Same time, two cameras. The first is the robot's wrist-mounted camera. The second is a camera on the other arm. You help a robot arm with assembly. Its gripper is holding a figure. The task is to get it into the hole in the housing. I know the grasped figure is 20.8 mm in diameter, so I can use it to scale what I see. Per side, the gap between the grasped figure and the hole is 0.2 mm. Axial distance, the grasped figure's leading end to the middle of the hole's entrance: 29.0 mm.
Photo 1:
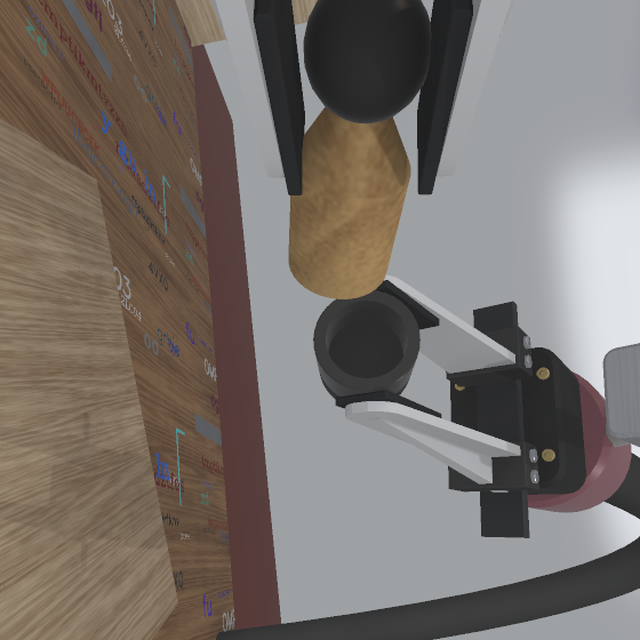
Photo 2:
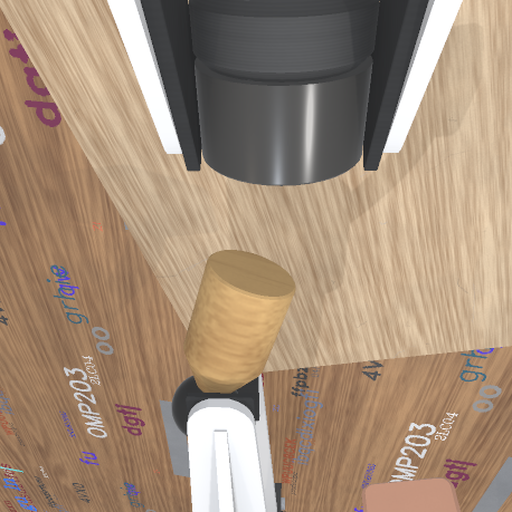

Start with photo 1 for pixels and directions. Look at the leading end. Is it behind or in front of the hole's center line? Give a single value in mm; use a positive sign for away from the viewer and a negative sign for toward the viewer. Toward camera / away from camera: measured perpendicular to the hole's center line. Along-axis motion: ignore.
6.3
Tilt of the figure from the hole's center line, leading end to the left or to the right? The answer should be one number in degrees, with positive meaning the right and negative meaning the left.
-8
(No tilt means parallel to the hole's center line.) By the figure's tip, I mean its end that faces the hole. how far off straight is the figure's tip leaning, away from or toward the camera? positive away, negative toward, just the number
-19°
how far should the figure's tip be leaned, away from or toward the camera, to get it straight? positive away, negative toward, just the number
+19°
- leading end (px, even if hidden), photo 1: (337, 263)
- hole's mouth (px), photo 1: (366, 338)
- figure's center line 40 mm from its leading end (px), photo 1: (365, 63)
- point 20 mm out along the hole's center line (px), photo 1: (368, 308)
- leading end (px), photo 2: (252, 272)
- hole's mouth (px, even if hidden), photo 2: (281, 152)
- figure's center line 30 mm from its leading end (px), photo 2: (217, 374)
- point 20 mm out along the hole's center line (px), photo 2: (280, 252)
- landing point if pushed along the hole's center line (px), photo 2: (248, 138)
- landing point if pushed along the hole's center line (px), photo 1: (341, 316)
